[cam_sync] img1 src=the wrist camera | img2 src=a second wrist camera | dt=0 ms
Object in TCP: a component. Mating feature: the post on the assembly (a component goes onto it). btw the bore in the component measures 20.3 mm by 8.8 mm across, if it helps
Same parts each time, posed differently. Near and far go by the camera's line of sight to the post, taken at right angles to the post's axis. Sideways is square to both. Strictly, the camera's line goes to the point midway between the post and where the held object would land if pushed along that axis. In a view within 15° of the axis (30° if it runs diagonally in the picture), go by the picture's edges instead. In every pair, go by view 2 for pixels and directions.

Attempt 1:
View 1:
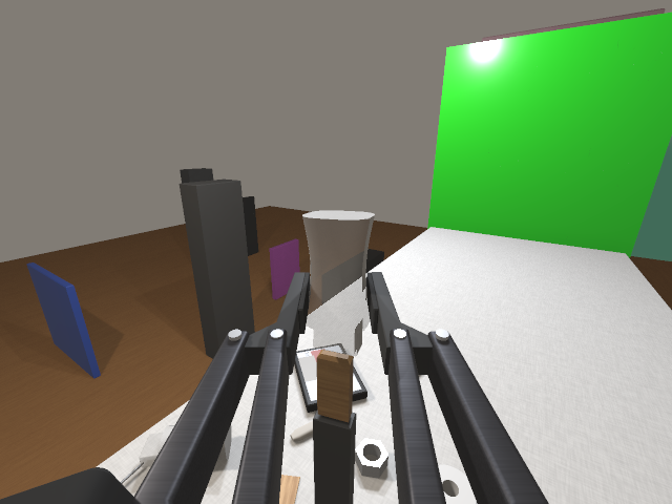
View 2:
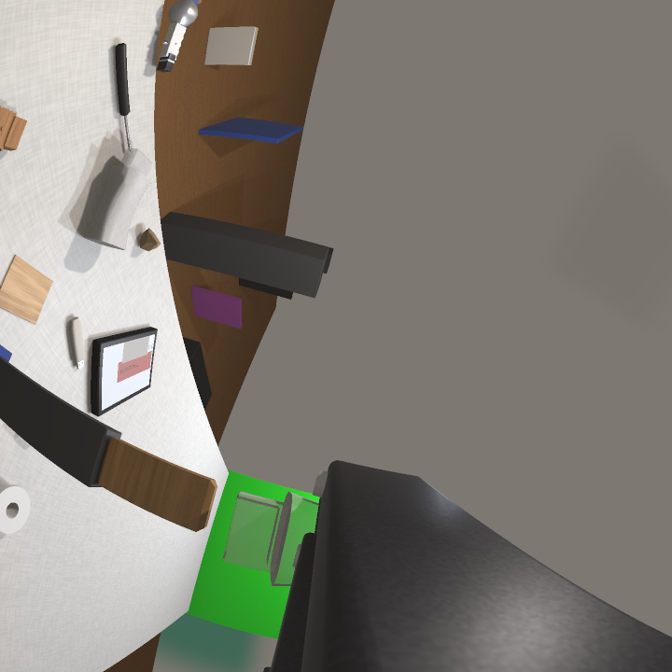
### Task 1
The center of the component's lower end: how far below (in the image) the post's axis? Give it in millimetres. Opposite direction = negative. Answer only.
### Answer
+3.6

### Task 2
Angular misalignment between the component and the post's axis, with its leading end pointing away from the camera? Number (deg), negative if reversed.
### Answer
-4

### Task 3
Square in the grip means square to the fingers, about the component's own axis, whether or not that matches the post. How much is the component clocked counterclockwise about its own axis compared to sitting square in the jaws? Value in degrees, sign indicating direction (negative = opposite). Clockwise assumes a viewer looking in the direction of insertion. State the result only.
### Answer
-19

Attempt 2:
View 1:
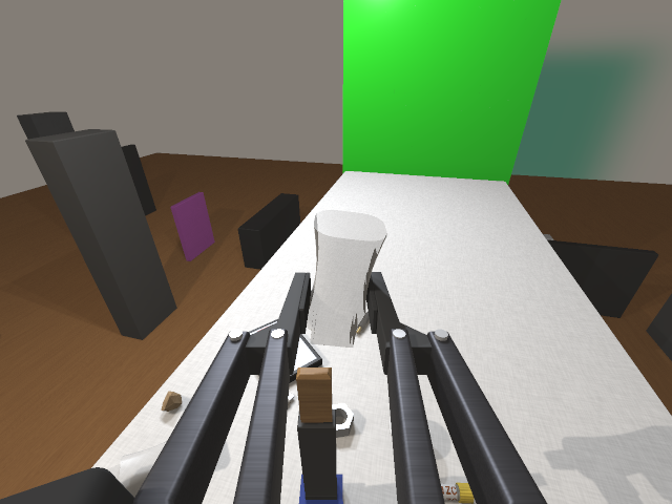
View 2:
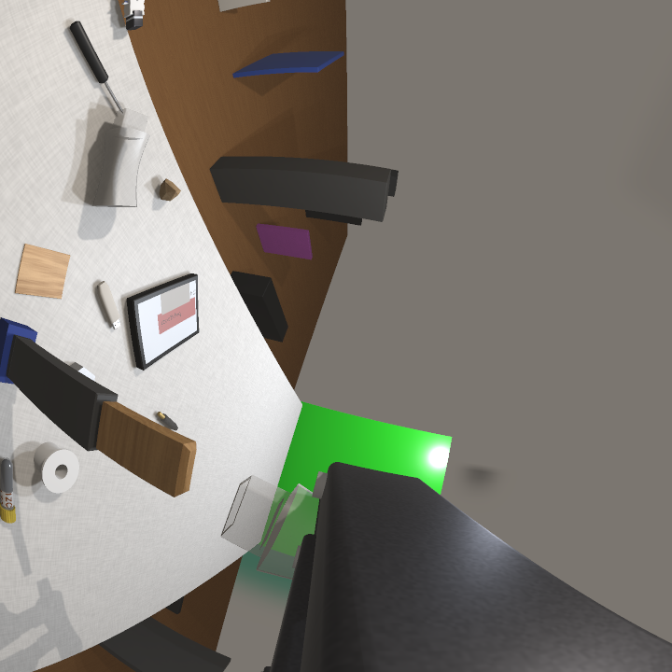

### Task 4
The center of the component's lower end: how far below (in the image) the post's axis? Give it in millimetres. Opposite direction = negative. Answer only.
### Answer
+4.3

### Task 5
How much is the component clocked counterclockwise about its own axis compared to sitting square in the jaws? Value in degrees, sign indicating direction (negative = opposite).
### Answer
0

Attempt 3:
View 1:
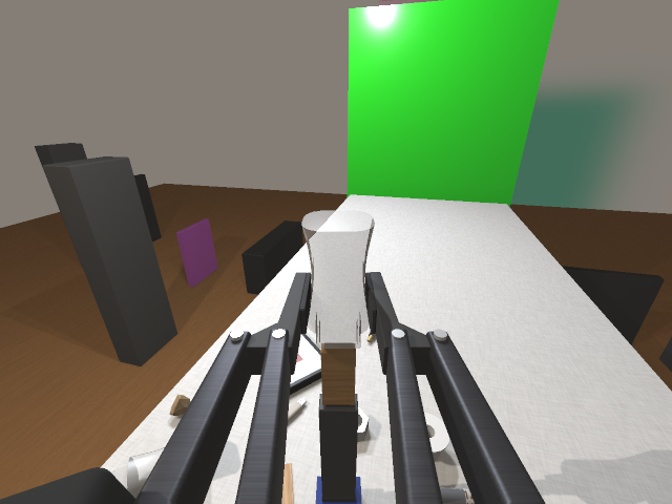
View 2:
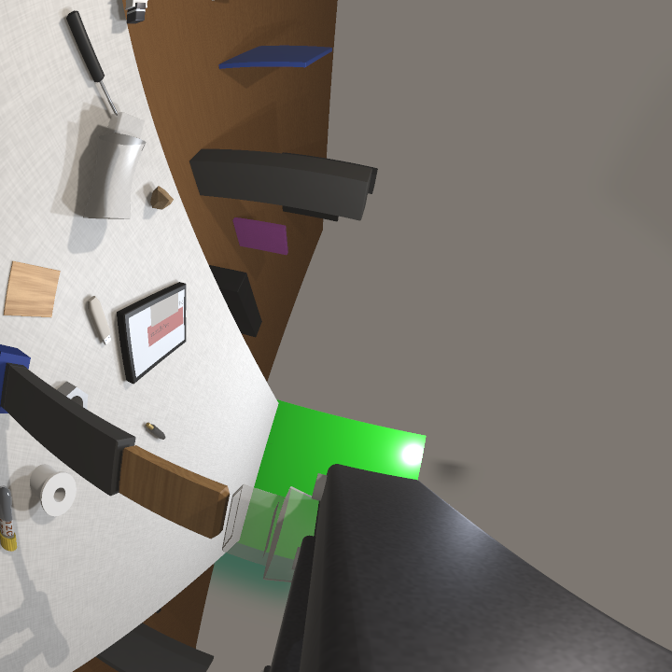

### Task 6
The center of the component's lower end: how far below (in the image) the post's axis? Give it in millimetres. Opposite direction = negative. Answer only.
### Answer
0.0

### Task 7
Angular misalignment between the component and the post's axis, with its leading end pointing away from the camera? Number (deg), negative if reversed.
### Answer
0

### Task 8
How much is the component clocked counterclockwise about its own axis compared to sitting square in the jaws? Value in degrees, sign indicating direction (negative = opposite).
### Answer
0

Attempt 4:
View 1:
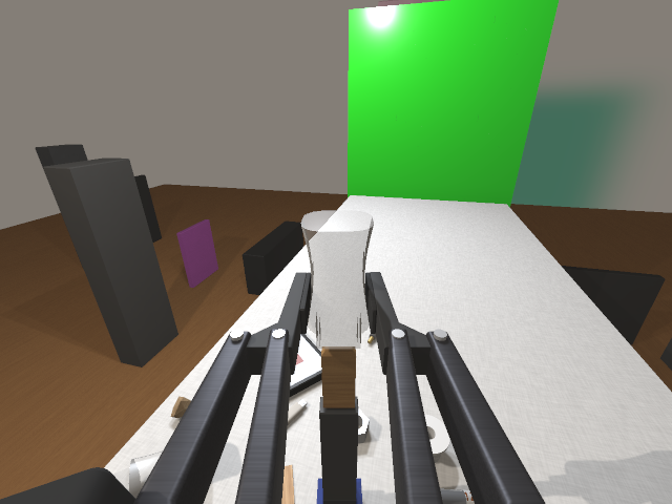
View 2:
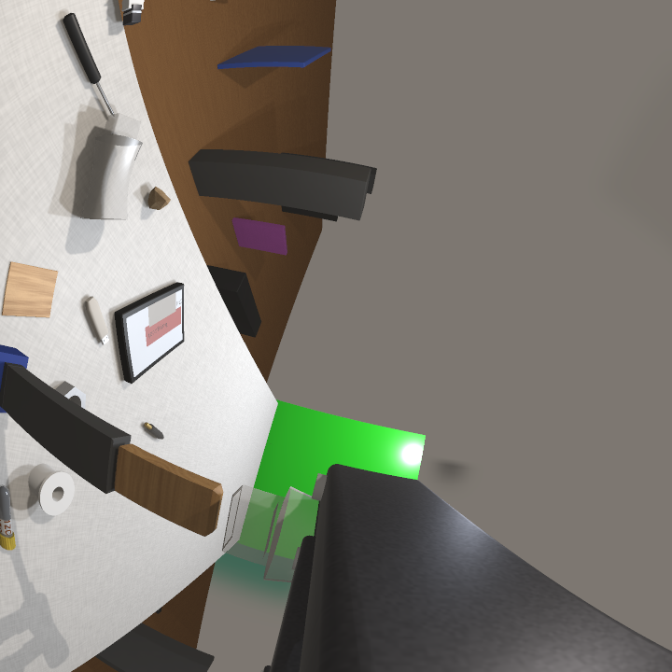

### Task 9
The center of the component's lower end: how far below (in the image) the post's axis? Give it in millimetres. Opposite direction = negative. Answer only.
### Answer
+0.1

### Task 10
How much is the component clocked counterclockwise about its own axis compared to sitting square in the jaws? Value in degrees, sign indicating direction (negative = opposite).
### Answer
0

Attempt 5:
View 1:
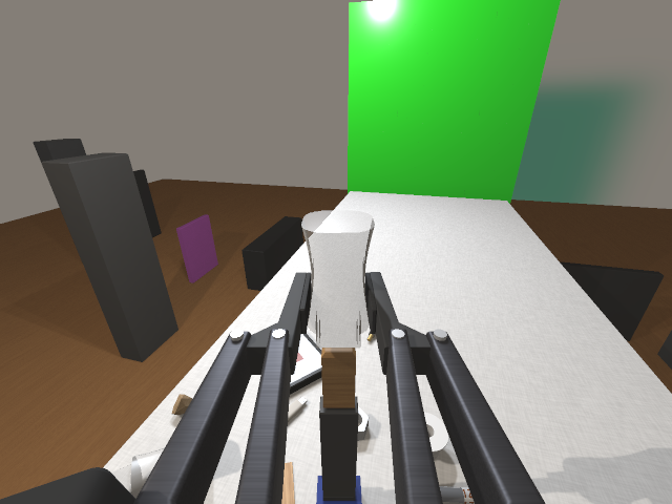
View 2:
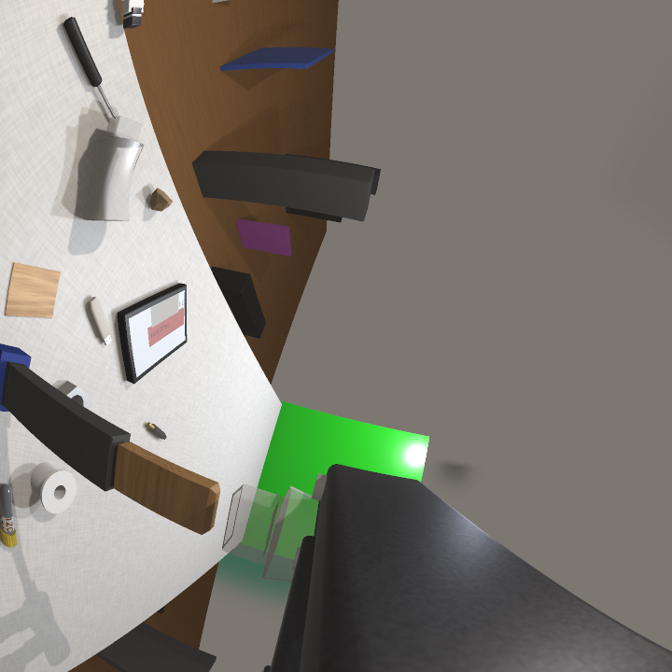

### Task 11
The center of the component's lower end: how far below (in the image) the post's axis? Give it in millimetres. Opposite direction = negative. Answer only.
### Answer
-0.3

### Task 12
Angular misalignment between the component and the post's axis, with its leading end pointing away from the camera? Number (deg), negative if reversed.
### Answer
0

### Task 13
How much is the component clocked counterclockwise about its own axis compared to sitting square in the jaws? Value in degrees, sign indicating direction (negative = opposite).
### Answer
0

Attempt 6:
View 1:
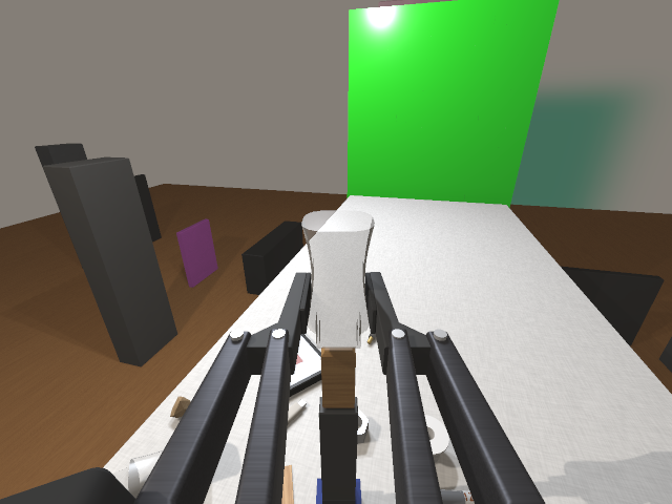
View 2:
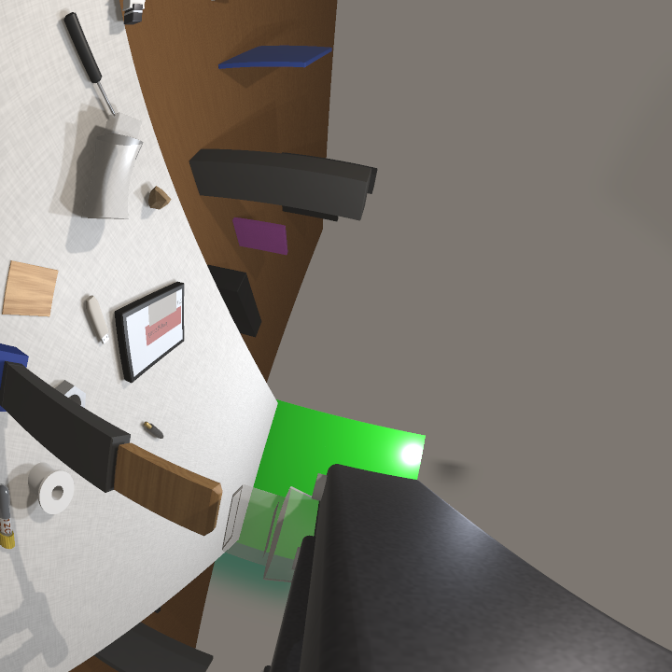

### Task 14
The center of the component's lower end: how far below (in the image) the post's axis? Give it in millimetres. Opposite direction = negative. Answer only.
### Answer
0.0

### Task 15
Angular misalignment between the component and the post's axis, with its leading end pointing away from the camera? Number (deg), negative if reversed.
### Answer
0

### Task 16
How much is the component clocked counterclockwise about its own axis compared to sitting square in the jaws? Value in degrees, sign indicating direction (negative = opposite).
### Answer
0
